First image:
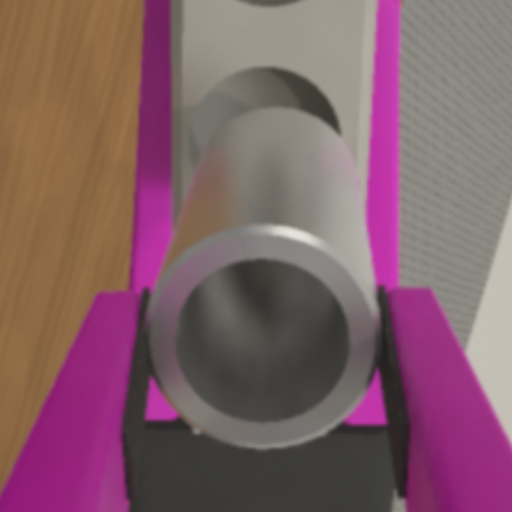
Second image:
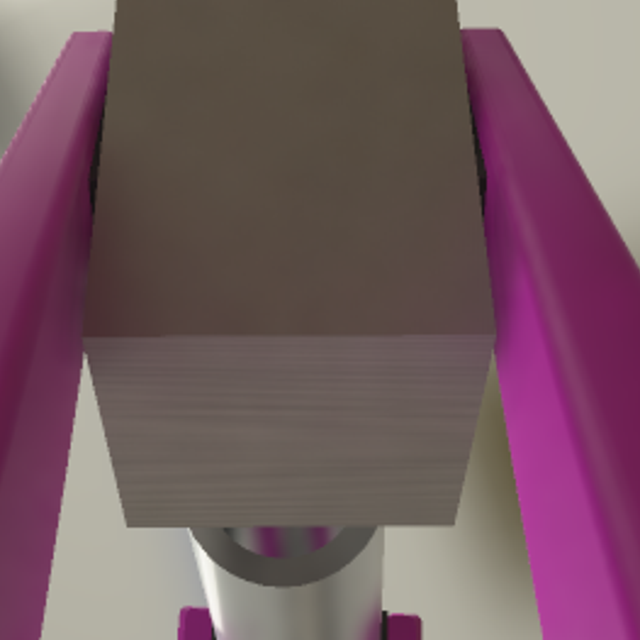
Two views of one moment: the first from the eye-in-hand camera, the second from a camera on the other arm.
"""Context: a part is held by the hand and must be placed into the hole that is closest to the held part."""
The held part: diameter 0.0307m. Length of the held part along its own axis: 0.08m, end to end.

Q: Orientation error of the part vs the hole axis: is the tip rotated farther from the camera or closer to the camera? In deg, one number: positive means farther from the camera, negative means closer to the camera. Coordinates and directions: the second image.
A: -1
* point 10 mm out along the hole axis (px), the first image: (265, 155)
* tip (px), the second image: (283, 482)
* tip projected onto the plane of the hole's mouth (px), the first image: (274, 155)
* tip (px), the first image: (276, 189)
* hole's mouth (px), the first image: (264, 143)
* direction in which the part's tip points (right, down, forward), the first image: [0.06, -0.35, 0.94]
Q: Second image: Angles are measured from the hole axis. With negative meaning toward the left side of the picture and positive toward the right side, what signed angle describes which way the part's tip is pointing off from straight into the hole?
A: -2°
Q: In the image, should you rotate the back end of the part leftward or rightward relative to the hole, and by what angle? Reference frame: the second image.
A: Leftward, 2°
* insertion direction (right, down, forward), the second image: [-0.02, -0.65, -0.76]
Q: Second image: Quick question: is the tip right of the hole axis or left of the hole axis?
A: left
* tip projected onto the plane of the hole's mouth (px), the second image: (282, 400)
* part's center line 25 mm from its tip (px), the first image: (272, 225)
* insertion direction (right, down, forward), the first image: [0.02, -0.37, 0.93]
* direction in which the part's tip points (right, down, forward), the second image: [-0.05, -0.64, -0.77]
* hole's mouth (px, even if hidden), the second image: (297, 383)
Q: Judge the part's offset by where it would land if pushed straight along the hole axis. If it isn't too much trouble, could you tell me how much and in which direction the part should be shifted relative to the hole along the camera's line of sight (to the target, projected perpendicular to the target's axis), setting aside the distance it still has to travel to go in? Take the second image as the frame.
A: 3 mm away from the camera
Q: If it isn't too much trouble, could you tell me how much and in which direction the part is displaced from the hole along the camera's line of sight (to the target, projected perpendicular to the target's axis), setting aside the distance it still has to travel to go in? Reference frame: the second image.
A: 3 mm toward the camera
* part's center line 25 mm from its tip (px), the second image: (290, 543)
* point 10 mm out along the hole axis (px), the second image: (297, 416)
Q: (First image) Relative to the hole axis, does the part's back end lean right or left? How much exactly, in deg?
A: 2° left
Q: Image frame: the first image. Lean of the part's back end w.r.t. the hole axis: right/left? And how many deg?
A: 2° left
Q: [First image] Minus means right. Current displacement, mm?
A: -2 mm
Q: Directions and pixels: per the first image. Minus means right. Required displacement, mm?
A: 2 mm
